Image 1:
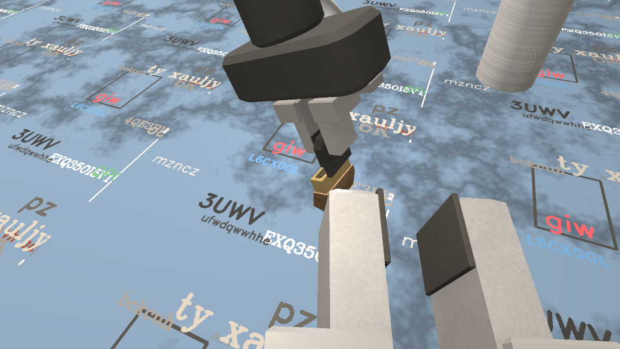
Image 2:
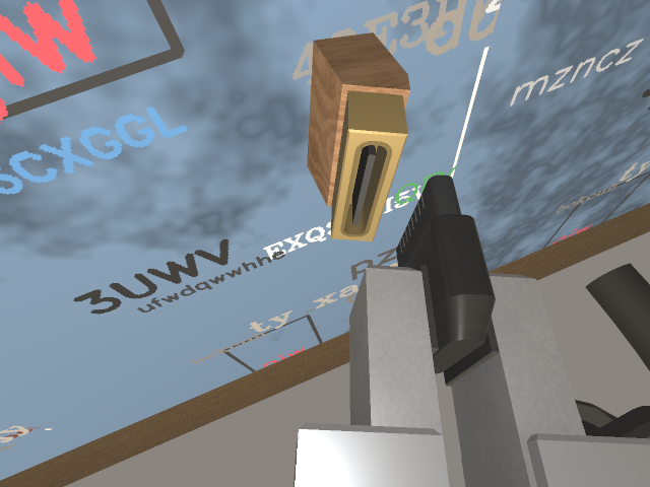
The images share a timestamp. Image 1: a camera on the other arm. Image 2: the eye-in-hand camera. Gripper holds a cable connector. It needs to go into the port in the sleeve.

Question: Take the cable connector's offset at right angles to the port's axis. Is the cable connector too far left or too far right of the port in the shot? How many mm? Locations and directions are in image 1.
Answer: Right, 8.9 mm
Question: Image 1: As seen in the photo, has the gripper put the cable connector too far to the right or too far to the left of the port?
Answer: It has put it too far to the right.
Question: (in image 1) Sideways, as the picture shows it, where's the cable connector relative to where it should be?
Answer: Too far right
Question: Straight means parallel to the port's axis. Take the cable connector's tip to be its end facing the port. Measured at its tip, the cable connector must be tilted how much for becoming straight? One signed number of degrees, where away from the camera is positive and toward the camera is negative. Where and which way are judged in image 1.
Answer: -3°
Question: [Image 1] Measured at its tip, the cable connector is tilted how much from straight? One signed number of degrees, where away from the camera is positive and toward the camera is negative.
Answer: +3°
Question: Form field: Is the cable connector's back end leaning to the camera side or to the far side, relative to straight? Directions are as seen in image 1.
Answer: The back end leans 3° to the camera side.
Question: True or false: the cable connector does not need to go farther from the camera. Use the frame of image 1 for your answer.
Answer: False
